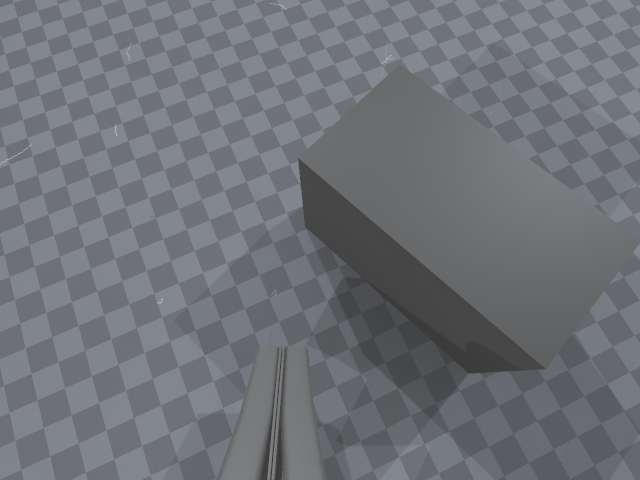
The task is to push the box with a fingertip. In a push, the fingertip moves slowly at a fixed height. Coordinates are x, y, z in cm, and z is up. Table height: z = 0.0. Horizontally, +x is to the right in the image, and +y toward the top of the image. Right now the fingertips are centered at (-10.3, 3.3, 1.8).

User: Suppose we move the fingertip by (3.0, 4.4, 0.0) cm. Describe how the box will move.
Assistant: It slides, and turns clockwise by about 30° (seen from above).

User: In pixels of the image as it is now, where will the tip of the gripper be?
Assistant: (385, 215)

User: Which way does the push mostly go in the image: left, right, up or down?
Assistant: up

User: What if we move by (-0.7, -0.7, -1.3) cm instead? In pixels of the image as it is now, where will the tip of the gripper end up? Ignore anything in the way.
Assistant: (262, 392)

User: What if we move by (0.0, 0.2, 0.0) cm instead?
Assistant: (284, 357)

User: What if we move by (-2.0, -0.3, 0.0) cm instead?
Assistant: (208, 378)

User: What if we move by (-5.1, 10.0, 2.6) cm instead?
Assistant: (109, 1)

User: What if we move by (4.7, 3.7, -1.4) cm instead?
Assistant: (431, 251)
